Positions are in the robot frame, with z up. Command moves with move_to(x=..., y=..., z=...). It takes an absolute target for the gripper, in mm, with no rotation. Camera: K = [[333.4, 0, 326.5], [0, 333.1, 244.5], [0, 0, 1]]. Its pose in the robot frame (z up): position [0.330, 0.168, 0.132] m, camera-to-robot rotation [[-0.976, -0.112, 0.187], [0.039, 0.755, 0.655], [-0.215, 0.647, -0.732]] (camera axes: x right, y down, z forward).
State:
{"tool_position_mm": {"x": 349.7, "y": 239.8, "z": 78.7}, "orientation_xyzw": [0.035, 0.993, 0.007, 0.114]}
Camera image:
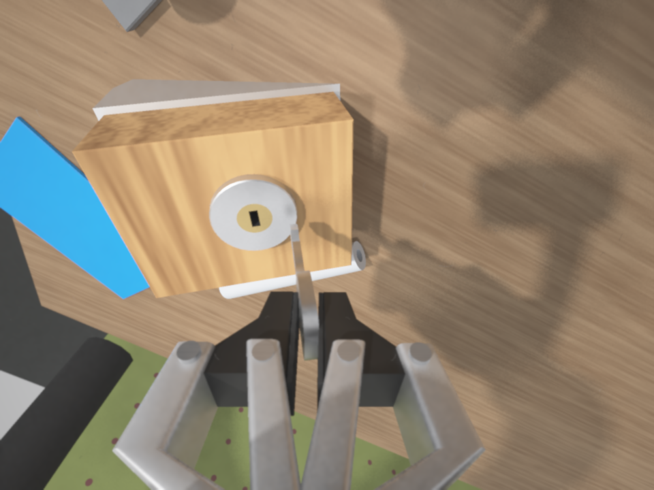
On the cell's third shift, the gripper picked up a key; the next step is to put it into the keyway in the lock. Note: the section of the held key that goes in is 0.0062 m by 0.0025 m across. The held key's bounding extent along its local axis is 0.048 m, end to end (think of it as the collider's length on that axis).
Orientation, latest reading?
[0.035, 0.993, 0.007, 0.114]
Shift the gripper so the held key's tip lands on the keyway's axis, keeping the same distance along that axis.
move_to(x=361.3, y=237.4, z=83.8)
